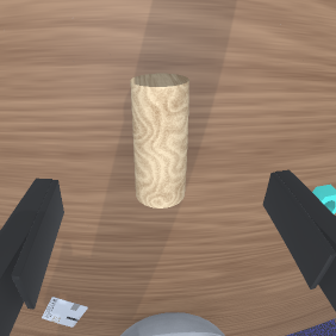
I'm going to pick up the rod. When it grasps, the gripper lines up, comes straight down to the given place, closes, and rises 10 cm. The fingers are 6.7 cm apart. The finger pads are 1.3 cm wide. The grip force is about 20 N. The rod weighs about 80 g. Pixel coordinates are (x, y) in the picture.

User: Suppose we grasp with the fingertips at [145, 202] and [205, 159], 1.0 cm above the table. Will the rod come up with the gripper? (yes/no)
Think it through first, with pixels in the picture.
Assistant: Way in: clear.
The fingers overlap it by 3.2 cm from their tips.
They meet a corner or a slope.
That's too steep for friction to hold.
Answer: no
